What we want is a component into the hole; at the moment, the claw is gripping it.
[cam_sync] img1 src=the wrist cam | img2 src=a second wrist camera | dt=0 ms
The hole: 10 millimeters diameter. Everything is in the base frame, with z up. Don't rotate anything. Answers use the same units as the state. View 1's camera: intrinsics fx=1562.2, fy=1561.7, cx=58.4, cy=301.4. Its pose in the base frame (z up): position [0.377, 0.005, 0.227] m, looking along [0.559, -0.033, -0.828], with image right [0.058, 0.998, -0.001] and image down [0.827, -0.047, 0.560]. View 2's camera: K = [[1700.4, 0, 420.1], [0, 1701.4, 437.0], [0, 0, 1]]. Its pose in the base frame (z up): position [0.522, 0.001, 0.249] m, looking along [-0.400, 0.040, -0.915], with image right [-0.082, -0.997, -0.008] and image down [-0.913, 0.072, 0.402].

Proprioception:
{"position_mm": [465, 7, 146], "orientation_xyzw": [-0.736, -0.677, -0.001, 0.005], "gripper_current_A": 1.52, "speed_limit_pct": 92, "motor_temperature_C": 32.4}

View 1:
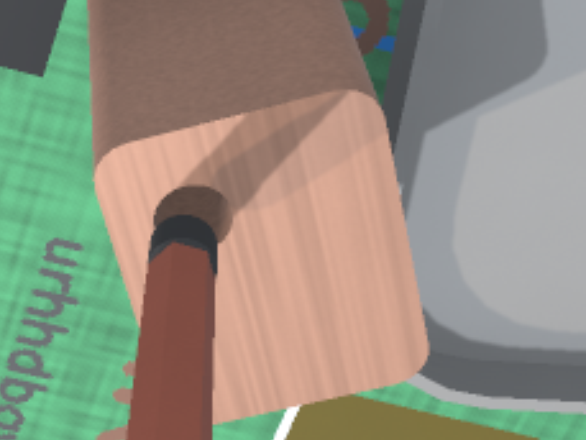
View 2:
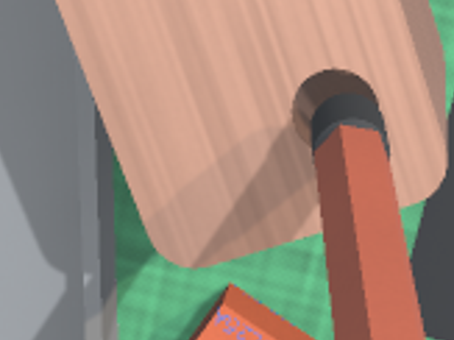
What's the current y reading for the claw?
7
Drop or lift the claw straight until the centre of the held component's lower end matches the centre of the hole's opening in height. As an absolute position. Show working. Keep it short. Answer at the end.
Now at [465, 7, 146]
Move by [0, 0, -6]
x: 465 + 0 = 465
y: 7 + 0 = 7
z: 146 - 6 = 140
=> [465, 7, 140]
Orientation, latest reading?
[-0.736, -0.677, -0.001, 0.005]
